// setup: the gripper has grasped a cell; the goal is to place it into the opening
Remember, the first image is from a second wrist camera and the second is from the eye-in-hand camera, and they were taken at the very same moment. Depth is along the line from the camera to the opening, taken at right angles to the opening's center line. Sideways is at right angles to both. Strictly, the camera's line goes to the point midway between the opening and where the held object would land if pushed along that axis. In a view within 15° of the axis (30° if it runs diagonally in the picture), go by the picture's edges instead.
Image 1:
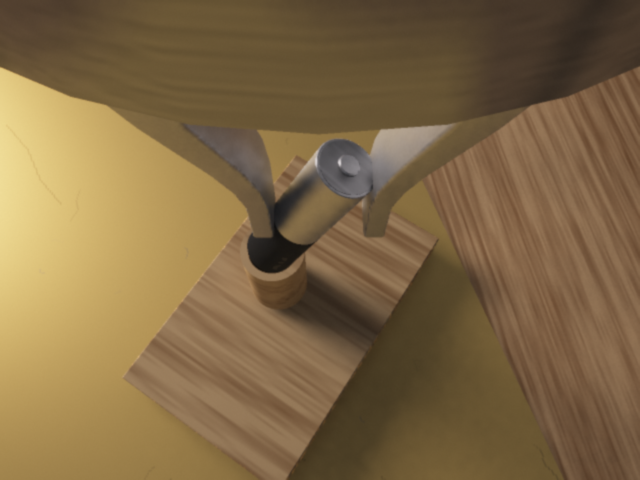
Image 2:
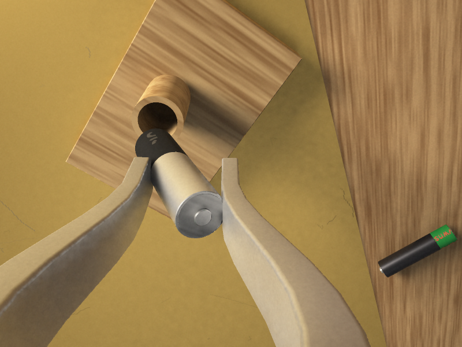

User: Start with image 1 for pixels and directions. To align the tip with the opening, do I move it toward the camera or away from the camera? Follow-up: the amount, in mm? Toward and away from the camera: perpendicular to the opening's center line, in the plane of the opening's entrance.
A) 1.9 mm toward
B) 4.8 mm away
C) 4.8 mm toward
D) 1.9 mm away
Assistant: B
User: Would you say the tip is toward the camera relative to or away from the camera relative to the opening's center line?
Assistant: Toward
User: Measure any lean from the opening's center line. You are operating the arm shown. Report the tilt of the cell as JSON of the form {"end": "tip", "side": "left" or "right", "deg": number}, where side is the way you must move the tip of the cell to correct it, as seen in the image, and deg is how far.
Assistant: {"end": "tip", "side": "right", "deg": 23}
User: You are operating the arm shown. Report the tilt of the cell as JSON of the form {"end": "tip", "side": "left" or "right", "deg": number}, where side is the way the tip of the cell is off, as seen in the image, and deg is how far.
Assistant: {"end": "tip", "side": "left", "deg": 23}
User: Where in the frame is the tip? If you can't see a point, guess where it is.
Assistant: [270, 249]
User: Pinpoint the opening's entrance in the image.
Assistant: [272, 250]
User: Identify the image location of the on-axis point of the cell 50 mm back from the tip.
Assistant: [347, 167]
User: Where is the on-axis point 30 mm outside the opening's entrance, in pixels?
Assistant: [263, 208]
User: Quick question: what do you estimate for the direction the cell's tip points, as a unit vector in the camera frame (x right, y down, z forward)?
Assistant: [-0.39, 0.36, 0.84]
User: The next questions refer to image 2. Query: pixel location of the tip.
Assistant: [154, 146]
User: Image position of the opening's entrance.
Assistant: [157, 121]
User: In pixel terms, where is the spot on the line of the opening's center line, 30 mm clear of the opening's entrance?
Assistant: [143, 154]
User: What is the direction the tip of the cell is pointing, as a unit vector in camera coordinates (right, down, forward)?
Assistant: [-0.40, -0.41, 0.82]
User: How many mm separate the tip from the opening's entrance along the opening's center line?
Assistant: 13.3 mm
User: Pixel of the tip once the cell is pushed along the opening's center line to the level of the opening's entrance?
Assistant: [160, 133]
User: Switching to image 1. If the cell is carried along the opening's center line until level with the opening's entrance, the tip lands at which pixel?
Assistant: [274, 264]
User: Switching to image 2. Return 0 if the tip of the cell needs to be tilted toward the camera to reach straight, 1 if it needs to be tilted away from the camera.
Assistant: 0
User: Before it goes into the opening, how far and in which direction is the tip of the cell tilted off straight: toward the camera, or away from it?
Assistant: 11° away from the camera
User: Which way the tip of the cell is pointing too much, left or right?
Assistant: It points too much to the left.
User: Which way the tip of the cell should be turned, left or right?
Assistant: It should be turned to the right.
